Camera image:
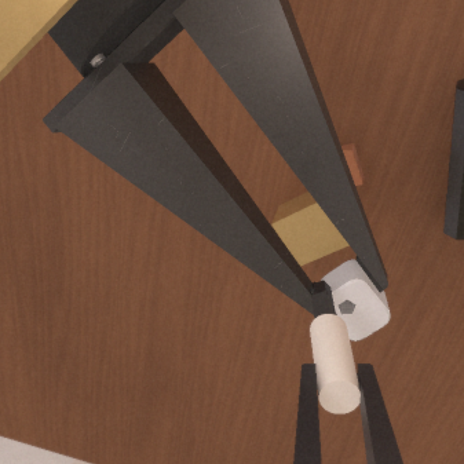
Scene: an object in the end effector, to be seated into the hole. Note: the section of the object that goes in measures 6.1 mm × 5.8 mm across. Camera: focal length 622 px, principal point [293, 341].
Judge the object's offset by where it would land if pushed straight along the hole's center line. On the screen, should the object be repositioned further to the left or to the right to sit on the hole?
It should be repositioned further to the right.
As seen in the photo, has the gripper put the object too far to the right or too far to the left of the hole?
It has put it too far to the left.
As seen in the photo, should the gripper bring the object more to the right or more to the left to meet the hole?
It should bring it more to the right.
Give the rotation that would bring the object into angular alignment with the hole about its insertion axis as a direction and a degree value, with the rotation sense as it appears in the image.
anticlockwise 16 deg
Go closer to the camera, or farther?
Farther.
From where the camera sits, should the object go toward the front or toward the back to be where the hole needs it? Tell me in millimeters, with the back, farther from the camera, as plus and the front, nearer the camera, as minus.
+10.8 mm
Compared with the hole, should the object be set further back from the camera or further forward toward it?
Further back
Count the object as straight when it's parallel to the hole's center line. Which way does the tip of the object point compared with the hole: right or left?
Left
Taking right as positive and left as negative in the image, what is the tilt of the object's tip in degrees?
-3°
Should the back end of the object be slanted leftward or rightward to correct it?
It should be slanted leftward.
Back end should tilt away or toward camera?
toward
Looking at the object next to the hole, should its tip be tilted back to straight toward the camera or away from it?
Its tip should be tilted back away from the camera.
